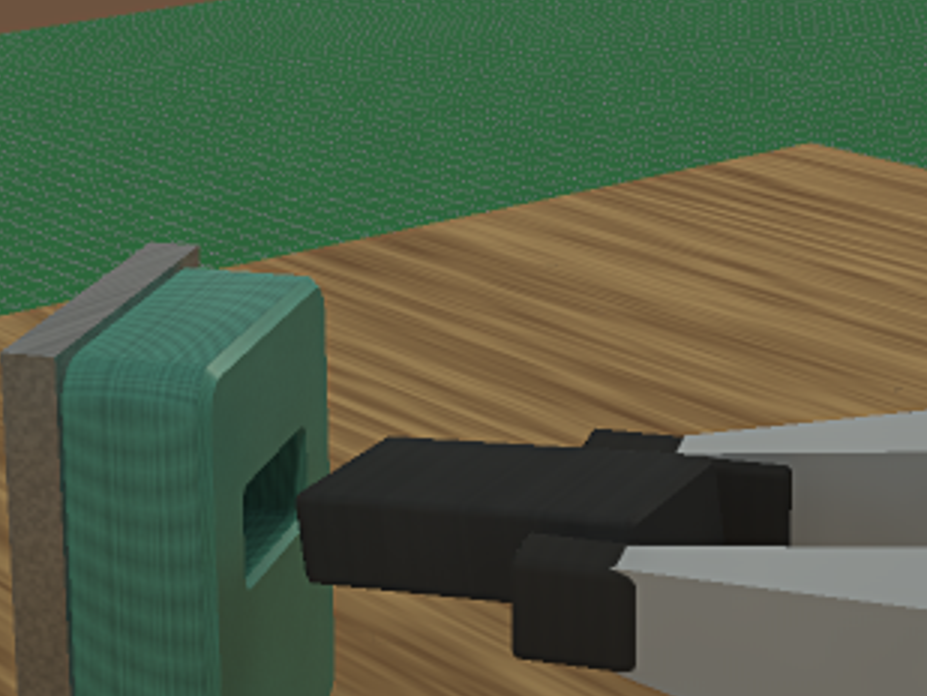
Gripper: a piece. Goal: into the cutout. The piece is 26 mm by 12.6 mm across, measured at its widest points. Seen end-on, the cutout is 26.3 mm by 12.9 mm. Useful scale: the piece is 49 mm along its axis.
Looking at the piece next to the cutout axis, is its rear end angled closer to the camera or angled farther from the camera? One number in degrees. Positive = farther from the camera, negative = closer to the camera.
-15
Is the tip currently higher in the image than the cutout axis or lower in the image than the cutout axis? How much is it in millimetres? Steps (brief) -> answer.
Tip at (345, 507), cutout at (276, 505)
Gap along the axis ≈ 10.1 mm
Pushed straight in, it lands at (275, 500)
Its miss has a component of 5.4 px up in the image
Scale that way ≈ 7.36 px/mm
Offset = 5.4 / 7.36 = 0.7 mm
=> Higher, 0.7 mm
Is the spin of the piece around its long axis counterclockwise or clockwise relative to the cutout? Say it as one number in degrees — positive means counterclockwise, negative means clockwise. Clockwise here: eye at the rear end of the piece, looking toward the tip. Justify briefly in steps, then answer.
Across its tip, its midline runs from (340, 469) to (351, 545)
Matched to the cutout, that would run from (340, 469) to (351, 545)
So it's rolled about 0°
=> 0
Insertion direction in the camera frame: [-0.92, -0.02, 0.40]
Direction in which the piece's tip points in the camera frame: [-0.78, 0.05, 0.62]
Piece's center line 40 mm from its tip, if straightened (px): (641, 538)
